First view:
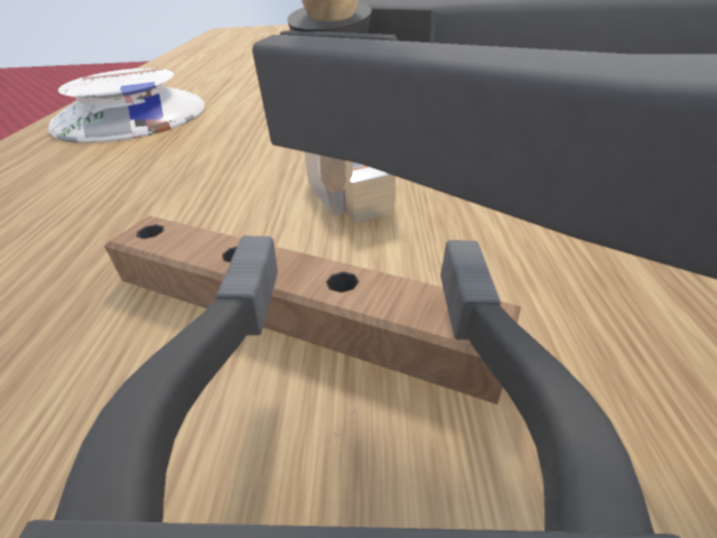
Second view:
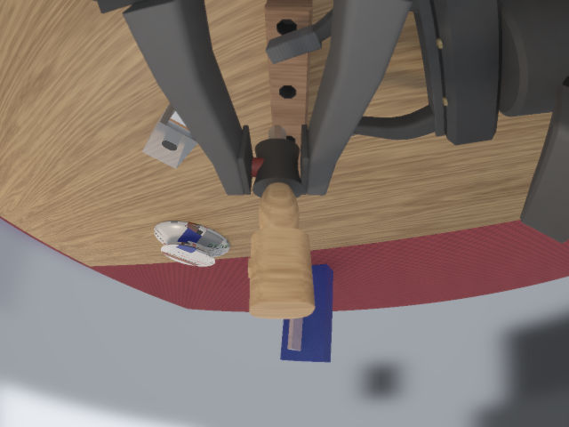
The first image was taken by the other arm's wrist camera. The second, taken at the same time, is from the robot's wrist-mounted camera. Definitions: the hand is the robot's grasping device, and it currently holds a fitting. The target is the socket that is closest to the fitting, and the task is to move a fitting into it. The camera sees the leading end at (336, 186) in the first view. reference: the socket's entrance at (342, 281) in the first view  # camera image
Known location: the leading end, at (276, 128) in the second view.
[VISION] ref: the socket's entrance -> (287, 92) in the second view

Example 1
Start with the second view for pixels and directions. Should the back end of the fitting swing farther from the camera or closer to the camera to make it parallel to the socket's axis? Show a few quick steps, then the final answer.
If it were straight, the fitting would be seen about 43° from end-on
It's seen about 36° from end-on
Its back end leans 43 - 36 = 7° closer to the camera, so its leading end points farther from the camera
So: Farther

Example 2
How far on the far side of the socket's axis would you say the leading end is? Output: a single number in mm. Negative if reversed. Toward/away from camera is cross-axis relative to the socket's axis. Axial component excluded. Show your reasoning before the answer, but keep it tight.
The second view: leading end at (276, 128), socket at (287, 92)
The first view: leading end at (336, 186), socket at (342, 281)
Let g be the gap along the axis, d the offset away from the second view's camera, and s the offset to the right in the second view
s ≈ -3.5 mm
In the second view it looks 20.9 mm out along the axis: 0.58 g + 0.81 d + 0.01 s = 20.9
In the first view it looks 0.6 mm across the axis (right is positive): -0.8 d - 0.59 s = 0.6
Solving: g = 33.5 mm, d = 1.8 mm
So: 1.8

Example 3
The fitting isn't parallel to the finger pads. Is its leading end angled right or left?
Left

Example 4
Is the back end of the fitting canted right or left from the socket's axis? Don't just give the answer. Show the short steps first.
Leading end at (276, 128)
50 mm back along its center line: (278, 198)
If it were straight, that would be at (266, 206)
The difference has a component of 11.0 px right
At about 2.29 px/mm, that's 11.0 / 2.29 = 4.8 mm
Its back end leans asin(4.8 / 50) = 6° that way, so its leading end points left
So: Right
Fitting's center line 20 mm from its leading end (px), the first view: (334, 122)
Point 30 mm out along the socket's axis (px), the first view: (335, 203)
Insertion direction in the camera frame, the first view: [0.04, 0.79, 0.61]
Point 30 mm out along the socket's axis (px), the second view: (284, 123)
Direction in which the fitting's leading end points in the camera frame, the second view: [-0.03, -0.80, 0.59]
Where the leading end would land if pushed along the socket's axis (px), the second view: (281, 93)
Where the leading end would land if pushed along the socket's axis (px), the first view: (343, 274)

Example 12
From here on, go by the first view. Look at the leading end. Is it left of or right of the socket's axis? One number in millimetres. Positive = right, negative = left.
0.6

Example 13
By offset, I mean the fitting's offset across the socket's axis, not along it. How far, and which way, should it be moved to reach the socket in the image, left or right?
0.6 mm left
